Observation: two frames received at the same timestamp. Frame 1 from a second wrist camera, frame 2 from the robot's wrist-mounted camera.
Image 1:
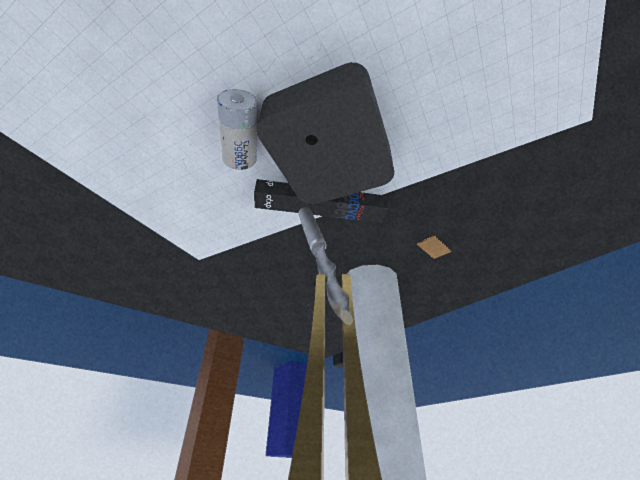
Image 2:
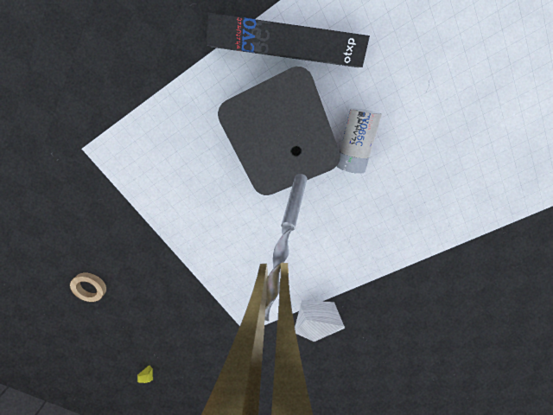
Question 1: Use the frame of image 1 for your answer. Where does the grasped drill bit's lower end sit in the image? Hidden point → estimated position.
x=305, y=213
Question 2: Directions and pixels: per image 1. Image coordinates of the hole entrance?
x=311, y=140
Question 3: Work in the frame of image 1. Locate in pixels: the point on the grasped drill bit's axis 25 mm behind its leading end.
x=313, y=233
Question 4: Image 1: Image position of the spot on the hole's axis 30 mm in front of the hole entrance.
x=309, y=170
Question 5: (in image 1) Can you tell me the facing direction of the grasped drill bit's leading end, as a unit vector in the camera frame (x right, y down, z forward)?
[-0.20, -0.47, 0.86]
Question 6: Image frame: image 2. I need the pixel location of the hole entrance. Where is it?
x=296, y=151
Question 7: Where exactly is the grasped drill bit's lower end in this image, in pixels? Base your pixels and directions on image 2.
x=301, y=177
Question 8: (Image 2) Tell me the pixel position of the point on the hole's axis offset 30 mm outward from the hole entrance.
x=297, y=161
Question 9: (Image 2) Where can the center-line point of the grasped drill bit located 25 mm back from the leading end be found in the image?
x=293, y=208
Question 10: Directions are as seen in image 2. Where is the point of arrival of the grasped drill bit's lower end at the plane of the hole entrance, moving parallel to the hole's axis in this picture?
x=297, y=151
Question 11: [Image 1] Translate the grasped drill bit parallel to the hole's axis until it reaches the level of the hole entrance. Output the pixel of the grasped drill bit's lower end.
x=309, y=141
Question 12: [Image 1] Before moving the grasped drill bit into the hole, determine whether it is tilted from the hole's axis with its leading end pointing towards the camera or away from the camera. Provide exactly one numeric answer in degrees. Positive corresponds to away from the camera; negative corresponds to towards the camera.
25
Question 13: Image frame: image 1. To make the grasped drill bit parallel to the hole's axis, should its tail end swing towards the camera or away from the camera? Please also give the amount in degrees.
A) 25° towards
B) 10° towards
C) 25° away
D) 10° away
C
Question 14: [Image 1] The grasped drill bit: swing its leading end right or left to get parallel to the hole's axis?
Right
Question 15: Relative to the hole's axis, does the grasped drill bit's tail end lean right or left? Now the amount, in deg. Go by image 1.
11° right
